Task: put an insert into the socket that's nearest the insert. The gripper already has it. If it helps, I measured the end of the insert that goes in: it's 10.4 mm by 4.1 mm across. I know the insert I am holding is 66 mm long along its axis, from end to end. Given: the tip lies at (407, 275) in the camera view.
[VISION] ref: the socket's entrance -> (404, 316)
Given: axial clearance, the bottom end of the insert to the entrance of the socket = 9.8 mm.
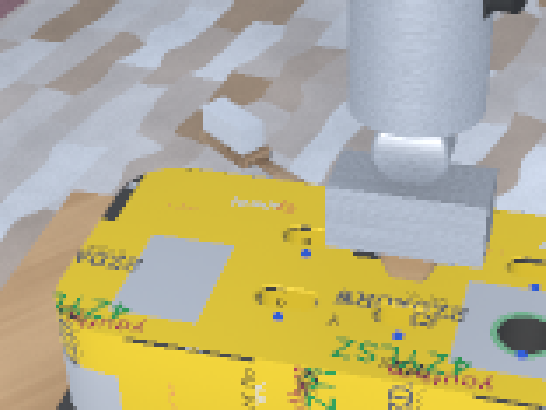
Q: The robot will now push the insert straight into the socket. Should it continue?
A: No. Move the insert 0.5 mm away from the viewer. Then guide it straight in.
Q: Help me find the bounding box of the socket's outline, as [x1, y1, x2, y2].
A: [372, 304, 436, 328]
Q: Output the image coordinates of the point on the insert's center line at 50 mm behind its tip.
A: (421, 15)
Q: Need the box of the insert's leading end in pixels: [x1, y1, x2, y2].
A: [388, 268, 427, 281]
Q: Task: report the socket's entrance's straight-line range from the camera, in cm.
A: 23.2 cm
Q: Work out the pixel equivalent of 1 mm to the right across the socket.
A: 5.5
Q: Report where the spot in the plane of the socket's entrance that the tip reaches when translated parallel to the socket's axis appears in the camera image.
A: (405, 318)
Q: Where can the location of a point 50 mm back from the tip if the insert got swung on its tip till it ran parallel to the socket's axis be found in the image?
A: (421, 15)
